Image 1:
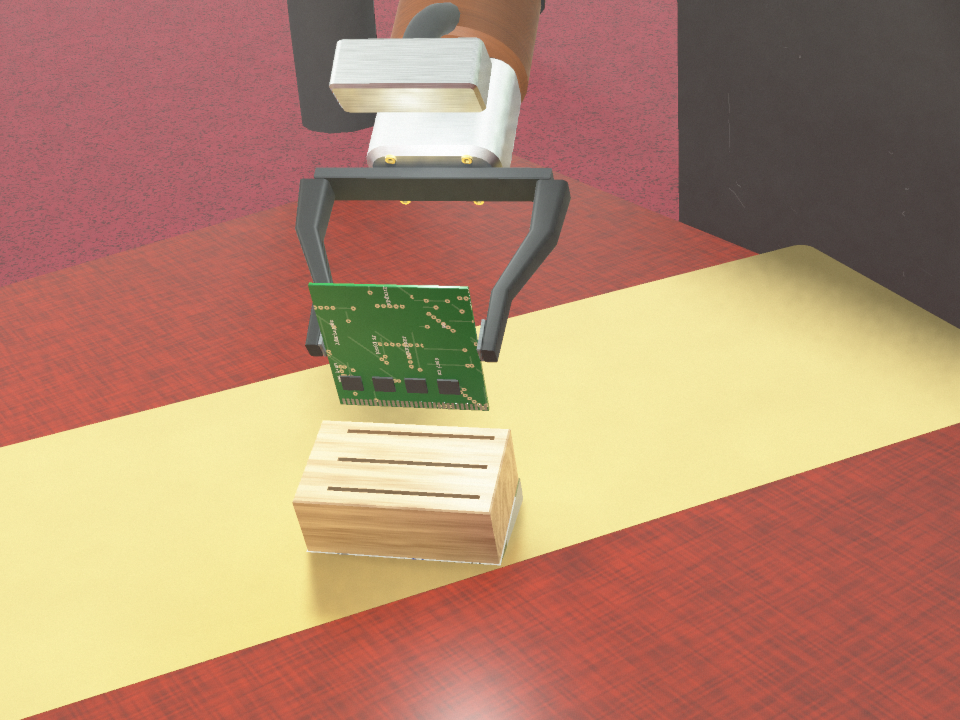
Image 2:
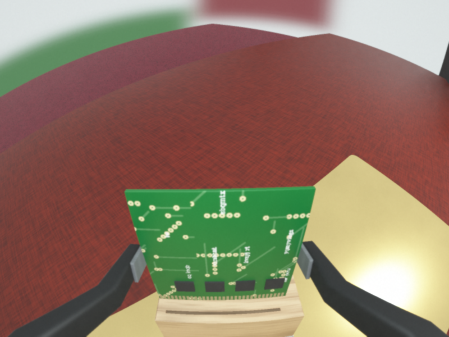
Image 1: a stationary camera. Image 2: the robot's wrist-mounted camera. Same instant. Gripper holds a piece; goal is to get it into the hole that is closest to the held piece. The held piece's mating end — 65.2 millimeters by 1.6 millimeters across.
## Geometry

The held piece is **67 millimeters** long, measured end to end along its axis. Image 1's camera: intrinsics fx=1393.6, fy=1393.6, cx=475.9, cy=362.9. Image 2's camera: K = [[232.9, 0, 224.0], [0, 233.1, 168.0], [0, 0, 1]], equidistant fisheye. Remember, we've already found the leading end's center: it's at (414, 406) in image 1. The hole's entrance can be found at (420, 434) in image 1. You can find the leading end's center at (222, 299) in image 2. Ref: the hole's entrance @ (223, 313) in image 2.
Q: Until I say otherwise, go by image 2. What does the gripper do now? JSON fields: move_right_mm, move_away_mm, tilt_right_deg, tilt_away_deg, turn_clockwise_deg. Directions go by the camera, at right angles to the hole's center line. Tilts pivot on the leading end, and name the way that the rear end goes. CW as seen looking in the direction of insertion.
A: {"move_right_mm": 0.1, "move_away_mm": 0.1, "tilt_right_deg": 0, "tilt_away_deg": 0, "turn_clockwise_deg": 0}
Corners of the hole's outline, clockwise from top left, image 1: (349, 429), (493, 436), (492, 439), (348, 432)
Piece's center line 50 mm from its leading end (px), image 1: (394, 318)
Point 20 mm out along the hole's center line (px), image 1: (412, 401)
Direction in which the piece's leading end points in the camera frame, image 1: [0.13, 0.73, 0.67]
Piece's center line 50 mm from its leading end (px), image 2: (220, 228)
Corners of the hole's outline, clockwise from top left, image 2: (167, 310), (279, 307), (279, 310), (166, 313)
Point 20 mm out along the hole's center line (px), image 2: (222, 295)
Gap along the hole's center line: 16.8 mm
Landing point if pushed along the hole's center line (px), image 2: (222, 313)
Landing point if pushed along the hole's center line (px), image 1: (420, 434)
